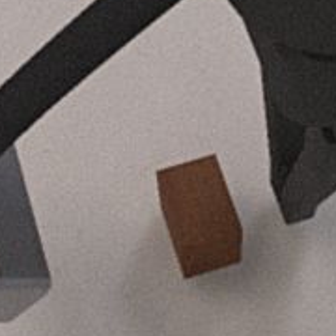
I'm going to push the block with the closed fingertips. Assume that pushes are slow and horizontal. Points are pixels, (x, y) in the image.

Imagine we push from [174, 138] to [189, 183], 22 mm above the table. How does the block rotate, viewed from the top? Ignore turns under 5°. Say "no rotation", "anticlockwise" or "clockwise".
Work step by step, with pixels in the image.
In the image, it goes mostly down.
The center of mass is at [199, 217].
The push's line passes through the center of mass.
Pushing down, through the center of mass, slides it with almost no turn.
Answer: no rotation
